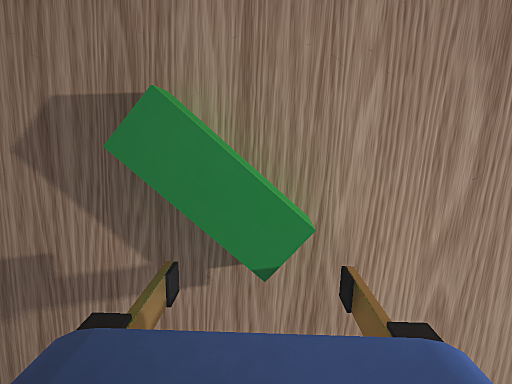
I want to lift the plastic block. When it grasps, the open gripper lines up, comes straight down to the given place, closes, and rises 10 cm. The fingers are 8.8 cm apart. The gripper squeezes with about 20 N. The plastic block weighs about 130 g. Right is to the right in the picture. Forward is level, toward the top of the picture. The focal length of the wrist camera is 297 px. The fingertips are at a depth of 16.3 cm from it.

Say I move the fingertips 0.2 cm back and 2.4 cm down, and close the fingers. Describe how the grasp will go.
It slips out as the fingers close.
